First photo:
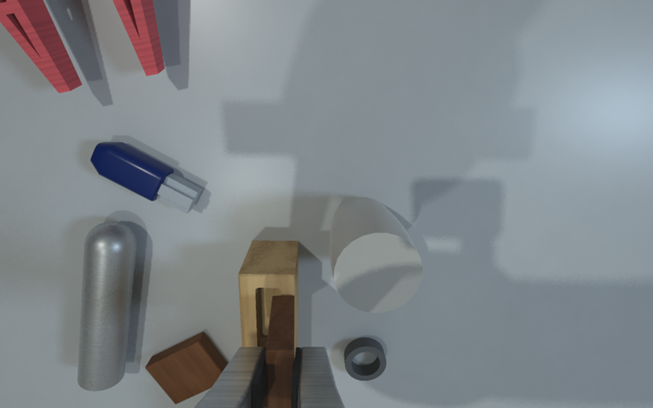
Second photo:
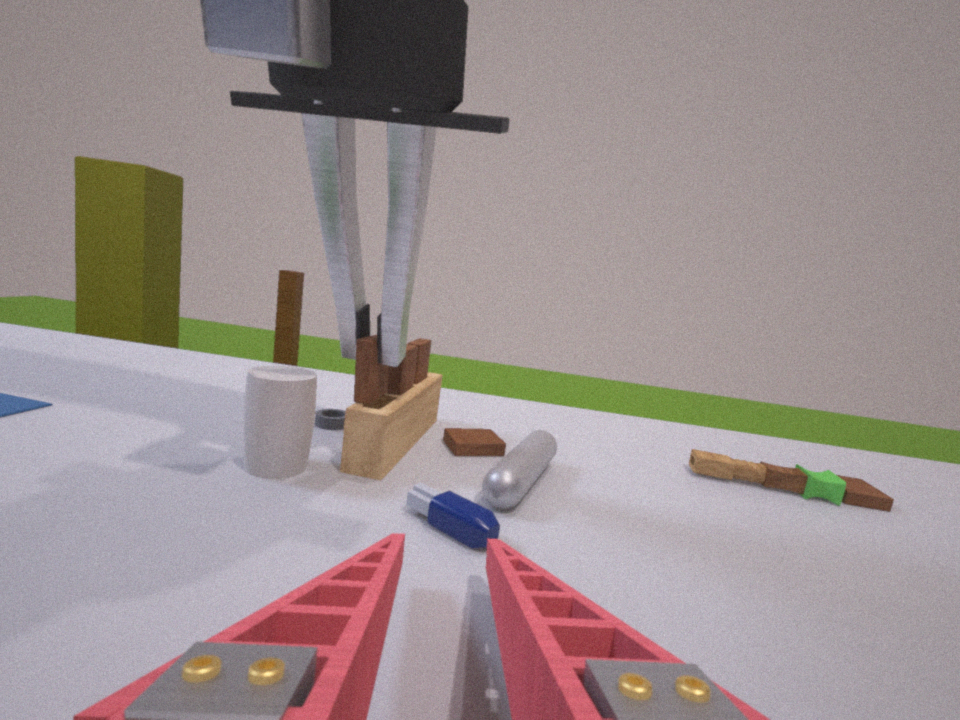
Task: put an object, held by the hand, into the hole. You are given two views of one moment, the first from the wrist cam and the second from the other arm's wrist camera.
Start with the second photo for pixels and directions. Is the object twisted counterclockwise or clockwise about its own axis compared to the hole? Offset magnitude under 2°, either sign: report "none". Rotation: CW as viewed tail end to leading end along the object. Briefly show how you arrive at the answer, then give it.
Across its leading end, its midline runs from (364, 396) to (377, 398)
Matched to the hole, that would run from (364, 396) to (377, 398)
So it's rolled about 0°
So: none
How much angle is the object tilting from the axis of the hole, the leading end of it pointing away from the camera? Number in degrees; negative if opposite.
-1
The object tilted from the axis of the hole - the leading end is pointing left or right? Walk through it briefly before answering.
Leading end at (371, 397)
30 mm back along its center line: (374, 343)
If it were straight, that would be at (376, 344)
The difference has a component of 2.5 px left
At about 1.89 px/mm, that's 2.5 / 1.89 = 1.3 mm
Its tail end leans asin(1.3 / 30) = 2° that way, so its leading end points right
So: Right
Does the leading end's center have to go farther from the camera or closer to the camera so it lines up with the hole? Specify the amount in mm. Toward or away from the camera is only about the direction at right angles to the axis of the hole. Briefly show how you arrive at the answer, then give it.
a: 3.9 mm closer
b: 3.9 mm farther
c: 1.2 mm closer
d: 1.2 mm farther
The second photo: leading end at (371, 397), hole at (380, 401)
The first photo: leading end at (283, 324), hole at (268, 319)
Let g be the gap along the axis, d the offset away from the second photo's camera, and s the offset to the right in the second photo
s ≈ -5.2 mm
In the second photo it looks 1.8 mm out along the axis: 0.96 g + 0.27 d = 1.8
In the first photo it looks 1.1 mm out along the axis: 0.58 g + 0.71 d + 0.41 s = 1.1
Solving: g = 0.8 mm, d = 3.9 mm
So: a
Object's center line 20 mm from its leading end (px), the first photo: (281, 357)
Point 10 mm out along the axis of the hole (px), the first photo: (265, 334)
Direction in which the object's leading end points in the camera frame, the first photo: [-0.07, -0.30, 0.95]
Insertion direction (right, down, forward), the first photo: [-0.03, -0.29, 0.96]
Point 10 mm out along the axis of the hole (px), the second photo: (382, 383)
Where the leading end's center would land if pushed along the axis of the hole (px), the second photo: (370, 398)
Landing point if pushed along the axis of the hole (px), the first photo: (283, 323)
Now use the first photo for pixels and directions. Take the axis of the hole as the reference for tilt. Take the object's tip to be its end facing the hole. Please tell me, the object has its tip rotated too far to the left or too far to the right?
Too far to the left.
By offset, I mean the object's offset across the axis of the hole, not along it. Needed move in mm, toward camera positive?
1.0 mm
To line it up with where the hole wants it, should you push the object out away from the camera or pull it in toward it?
Pull in
